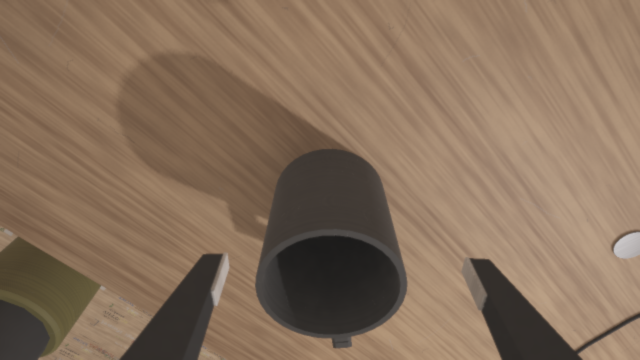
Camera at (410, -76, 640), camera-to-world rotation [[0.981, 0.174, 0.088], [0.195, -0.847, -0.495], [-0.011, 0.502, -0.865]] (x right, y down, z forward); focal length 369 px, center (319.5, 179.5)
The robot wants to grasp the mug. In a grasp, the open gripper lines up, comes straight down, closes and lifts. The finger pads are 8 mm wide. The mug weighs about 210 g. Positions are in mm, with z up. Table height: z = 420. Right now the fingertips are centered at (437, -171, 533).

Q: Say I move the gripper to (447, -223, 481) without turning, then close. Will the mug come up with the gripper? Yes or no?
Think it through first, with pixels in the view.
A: Open fingertips: (258, 266) and (413, 269)
Their height above the table: 61 mm
Way in: clear.
The fingers overlap it by 25 mm from their tips.
Width at the pads: 74 mm
Once gripped, the pads press on it about 10° from head-on.
Weight: about 210 g
Center of mass: (331, 237), 4 mm horizontally from the middle of where it's gripped
The pads can hold that.
Answer: Yes
